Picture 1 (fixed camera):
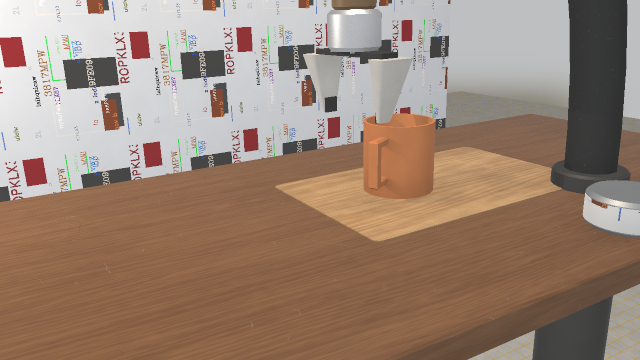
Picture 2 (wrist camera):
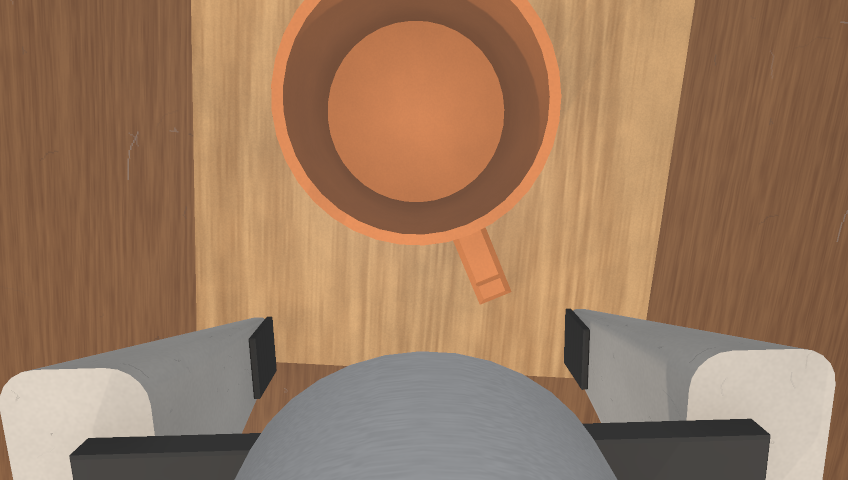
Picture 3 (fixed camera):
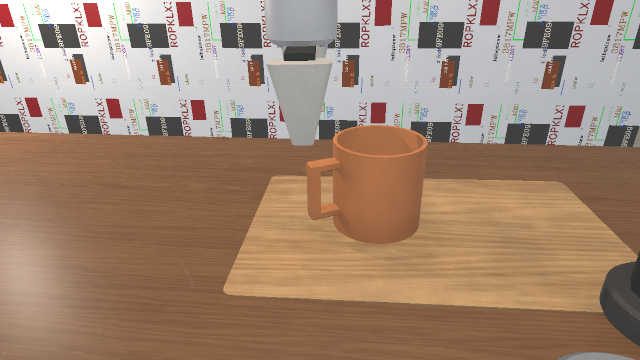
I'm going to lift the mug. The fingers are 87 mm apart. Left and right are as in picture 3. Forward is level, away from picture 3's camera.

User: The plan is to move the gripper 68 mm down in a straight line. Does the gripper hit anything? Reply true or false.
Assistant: false
